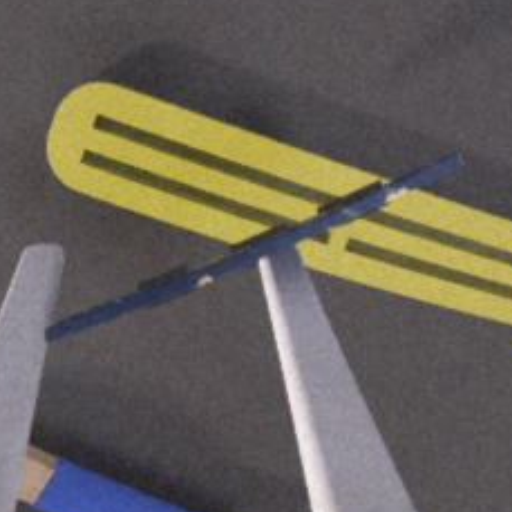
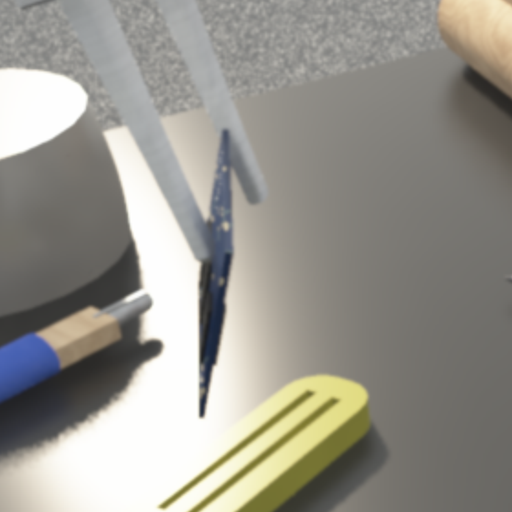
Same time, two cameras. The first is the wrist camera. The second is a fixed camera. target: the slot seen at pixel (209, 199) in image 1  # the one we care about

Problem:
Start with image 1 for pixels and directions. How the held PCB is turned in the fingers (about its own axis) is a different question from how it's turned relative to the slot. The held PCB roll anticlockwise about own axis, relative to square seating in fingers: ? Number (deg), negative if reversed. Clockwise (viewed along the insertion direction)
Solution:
22
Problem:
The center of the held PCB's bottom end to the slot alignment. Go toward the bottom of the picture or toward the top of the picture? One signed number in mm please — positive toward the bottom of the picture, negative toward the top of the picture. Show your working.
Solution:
Leading end at (229, 257), slot at (209, 199)
Gap along the axis ≈ 24.8 mm
Pushed straight in, it lands at (212, 221)
Its miss has a component of 22.2 px toward the bottom of the picture
Scale that way ≈ 5.08 px/mm
Offset = 22.2 / 5.08 = 4.4 mm
Final answer: -4.4
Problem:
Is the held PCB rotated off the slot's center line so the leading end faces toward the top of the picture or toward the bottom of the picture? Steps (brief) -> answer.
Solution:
Leading end at (229, 257)
30 mm back along its center line: (254, 252)
If it were straight, that would be at (261, 327)
The difference has a component of 71.8 px toward the top of the picture
At about 7.92 px/mm, that's 71.8 / 7.92 = 9.1 mm
Its back end leans asin(9.1 / 30) = 18° that way, so its leading end points toward the bottom of the picture
Final answer: down
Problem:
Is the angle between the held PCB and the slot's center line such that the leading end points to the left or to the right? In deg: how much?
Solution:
2° right
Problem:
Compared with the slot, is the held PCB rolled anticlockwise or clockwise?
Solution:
anticlockwise
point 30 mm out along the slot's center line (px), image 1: (229, 239)
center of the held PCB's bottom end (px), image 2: (200, 348)
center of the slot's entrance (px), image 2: (239, 447)
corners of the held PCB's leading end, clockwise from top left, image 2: (197, 286), (204, 287), (205, 419), (196, 418)
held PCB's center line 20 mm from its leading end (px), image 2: (214, 267)
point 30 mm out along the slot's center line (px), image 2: (217, 326)
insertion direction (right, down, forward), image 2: [0.06, 0.84, 0.53]
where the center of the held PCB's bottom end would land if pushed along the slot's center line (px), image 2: (219, 447)
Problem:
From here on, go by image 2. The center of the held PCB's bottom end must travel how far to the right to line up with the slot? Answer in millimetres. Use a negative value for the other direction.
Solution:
4.2
